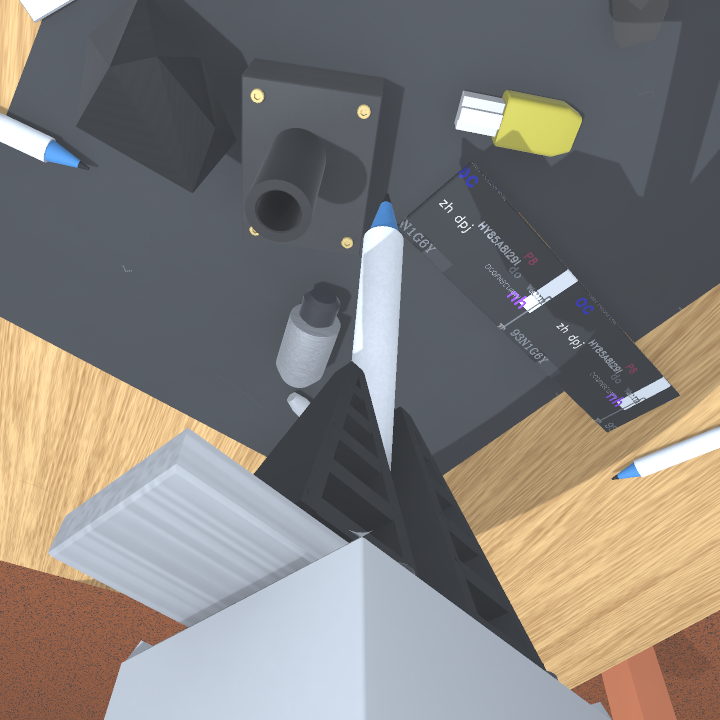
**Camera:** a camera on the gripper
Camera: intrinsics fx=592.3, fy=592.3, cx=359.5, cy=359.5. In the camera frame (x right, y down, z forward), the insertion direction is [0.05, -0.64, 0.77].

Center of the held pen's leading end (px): [387, 194]
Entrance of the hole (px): [278, 211]
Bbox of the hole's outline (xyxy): [256, 191, 300, 231]
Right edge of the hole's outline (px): [300, 217]
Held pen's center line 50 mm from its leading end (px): [374, 359]
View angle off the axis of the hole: 28°
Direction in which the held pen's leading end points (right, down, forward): [0.08, -0.87, 0.48]
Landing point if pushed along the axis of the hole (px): [387, 173]
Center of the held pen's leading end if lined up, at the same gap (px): [270, 234]
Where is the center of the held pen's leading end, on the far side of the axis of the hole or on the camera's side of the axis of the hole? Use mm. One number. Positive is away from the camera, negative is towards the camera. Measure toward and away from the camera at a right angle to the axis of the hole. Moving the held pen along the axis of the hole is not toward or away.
-19.5
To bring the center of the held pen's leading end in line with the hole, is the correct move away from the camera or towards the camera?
Away
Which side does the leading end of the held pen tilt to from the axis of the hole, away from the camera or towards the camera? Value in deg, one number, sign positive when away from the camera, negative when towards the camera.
-21
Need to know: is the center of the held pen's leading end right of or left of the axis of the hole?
Right
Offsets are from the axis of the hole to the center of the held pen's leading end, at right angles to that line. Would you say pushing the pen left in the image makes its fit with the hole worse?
No
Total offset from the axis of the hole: 34.7 mm
